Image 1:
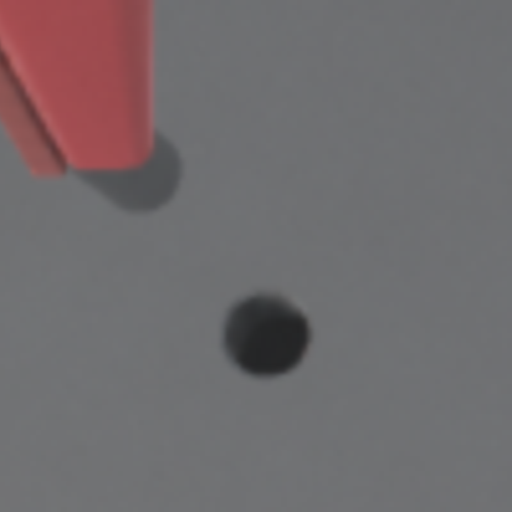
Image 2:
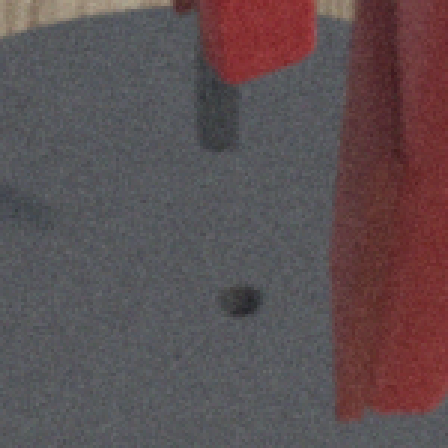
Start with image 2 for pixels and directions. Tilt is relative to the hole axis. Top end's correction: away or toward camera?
away
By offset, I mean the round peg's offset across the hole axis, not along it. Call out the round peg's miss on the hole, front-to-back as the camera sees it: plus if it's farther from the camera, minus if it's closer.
-4 mm
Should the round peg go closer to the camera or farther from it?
Farther
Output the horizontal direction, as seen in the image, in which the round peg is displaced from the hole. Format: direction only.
left
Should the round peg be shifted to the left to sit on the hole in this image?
No
